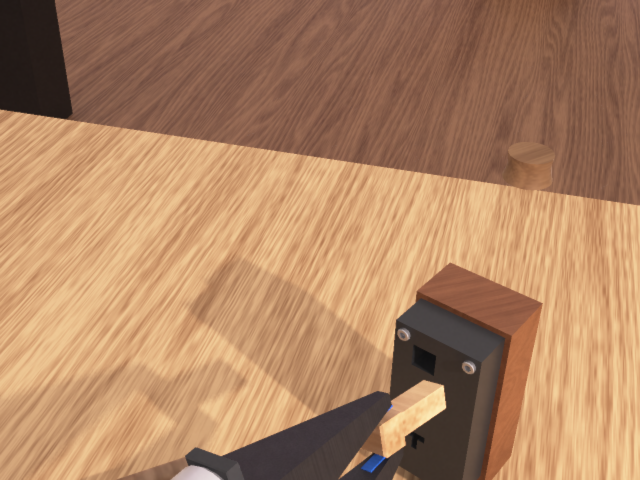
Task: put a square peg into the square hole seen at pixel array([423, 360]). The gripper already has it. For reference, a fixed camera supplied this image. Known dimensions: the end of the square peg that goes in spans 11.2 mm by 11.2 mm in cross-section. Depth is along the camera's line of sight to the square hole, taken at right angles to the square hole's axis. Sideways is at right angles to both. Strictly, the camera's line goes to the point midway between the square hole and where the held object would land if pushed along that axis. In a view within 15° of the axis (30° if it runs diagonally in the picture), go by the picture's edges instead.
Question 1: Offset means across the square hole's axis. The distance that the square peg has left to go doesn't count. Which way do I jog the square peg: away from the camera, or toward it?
away
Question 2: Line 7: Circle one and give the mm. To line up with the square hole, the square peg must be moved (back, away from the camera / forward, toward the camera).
Back, away from the camera, 8.0 mm
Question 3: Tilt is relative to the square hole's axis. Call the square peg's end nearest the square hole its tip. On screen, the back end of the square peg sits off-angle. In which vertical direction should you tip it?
Down
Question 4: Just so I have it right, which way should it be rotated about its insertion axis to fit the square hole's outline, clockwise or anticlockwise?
Clockwise
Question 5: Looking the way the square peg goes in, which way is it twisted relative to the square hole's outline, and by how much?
Counterclockwise, 19°
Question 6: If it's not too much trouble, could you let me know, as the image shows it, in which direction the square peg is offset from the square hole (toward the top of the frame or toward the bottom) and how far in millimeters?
Toward the bottom of the frame, 14.5 mm
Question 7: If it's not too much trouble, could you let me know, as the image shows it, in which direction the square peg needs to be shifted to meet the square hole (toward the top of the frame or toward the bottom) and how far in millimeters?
Toward the top of the frame, 14.5 mm
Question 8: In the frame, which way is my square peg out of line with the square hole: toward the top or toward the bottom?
bottom
